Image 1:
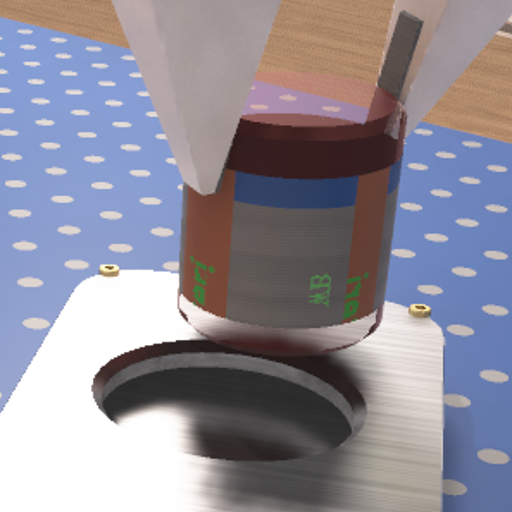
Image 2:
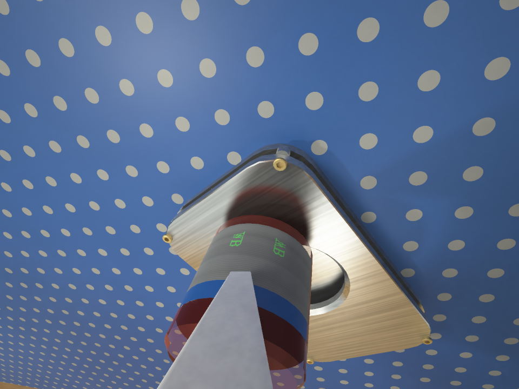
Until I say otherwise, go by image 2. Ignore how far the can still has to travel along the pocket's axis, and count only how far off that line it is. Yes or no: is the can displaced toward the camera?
Yes

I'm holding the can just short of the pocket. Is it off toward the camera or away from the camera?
It's off toward the camera.

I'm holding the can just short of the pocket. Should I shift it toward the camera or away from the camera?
I should shift it away from the camera.

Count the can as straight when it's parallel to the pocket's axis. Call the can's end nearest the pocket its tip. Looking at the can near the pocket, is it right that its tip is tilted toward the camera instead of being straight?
Yes

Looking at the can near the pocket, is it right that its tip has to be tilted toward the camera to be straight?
No

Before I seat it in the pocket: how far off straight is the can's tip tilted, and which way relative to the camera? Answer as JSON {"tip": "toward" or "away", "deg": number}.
{"tip": "toward", "deg": 2}

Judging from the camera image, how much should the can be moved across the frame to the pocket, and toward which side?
15.3 mm toward the right

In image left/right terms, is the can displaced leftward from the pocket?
Yes
